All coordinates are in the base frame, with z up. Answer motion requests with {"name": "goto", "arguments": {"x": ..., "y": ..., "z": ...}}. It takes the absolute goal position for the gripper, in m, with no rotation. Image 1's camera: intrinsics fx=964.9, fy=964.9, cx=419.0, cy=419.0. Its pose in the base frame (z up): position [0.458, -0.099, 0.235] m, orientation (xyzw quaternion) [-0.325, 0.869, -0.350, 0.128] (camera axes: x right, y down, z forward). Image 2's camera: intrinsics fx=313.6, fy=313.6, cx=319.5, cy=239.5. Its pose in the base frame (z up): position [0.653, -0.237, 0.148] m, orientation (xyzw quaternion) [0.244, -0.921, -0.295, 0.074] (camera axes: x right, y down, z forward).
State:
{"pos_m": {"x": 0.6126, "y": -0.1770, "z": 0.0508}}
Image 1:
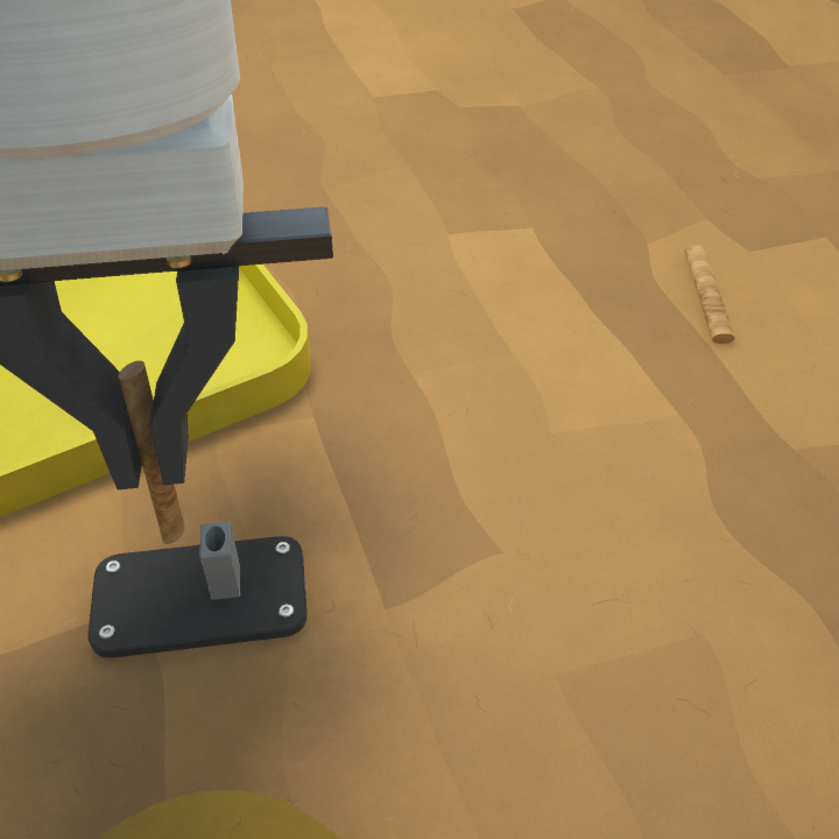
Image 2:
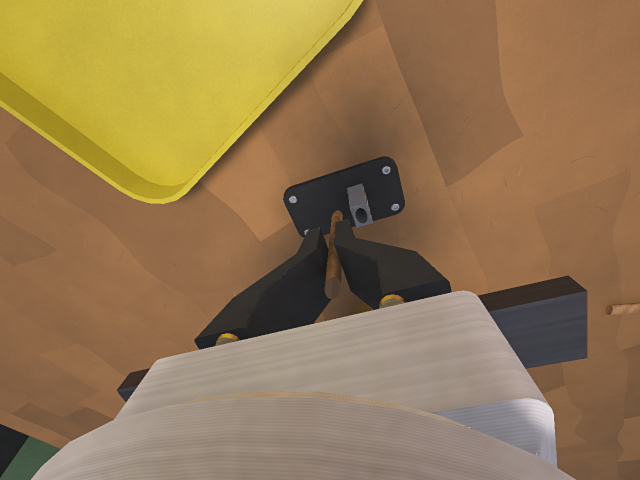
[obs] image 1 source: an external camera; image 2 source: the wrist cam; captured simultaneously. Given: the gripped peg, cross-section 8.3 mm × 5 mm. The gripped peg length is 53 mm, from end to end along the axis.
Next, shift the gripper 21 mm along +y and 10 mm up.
{"name": "goto", "arguments": {"x": 0.6126, "y": -0.1560, "z": 0.0608}}
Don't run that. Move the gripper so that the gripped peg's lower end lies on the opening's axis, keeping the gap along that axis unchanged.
{"name": "goto", "arguments": {"x": 0.6034, "y": -0.1835, "z": 0.0508}}
